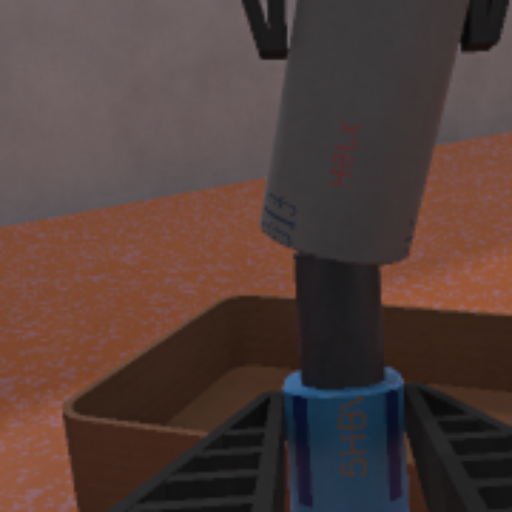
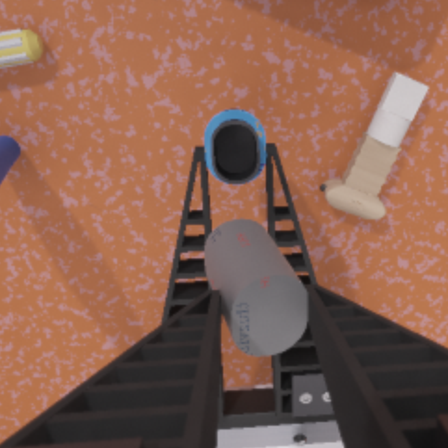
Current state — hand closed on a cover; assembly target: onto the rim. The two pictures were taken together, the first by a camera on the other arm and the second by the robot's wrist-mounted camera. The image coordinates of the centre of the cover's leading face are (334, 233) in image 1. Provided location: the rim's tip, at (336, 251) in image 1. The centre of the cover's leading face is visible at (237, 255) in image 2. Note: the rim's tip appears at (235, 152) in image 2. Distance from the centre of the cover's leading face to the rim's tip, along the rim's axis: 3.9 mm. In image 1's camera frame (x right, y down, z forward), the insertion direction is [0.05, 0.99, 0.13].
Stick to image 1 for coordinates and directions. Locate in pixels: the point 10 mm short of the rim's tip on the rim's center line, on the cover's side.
(332, 187)
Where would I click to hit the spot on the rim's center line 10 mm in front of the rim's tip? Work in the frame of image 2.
(235, 155)
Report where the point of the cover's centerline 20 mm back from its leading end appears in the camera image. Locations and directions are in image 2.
(257, 292)
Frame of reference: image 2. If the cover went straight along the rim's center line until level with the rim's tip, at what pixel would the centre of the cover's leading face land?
(237, 252)
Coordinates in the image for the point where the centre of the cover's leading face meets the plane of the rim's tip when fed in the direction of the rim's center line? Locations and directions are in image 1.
(336, 263)
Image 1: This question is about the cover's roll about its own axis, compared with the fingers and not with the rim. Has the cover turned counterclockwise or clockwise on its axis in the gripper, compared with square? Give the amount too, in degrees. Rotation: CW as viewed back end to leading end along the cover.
2° clockwise
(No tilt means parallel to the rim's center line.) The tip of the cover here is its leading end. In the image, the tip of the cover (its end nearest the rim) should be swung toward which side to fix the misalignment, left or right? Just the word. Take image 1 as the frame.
right
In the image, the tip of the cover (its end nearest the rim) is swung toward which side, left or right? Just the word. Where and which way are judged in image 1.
left
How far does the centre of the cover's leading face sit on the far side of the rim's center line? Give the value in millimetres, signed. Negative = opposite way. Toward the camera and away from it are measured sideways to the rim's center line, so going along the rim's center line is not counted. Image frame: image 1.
-28
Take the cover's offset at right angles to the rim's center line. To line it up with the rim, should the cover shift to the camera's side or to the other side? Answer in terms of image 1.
the other side
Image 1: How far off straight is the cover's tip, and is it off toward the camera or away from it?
15°, away from the camera
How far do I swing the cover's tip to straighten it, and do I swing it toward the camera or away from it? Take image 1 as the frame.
15°, toward the camera
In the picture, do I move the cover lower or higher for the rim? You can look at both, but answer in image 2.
Move it higher in the picture.
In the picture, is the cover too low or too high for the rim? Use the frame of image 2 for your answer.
It's too low in the picture.
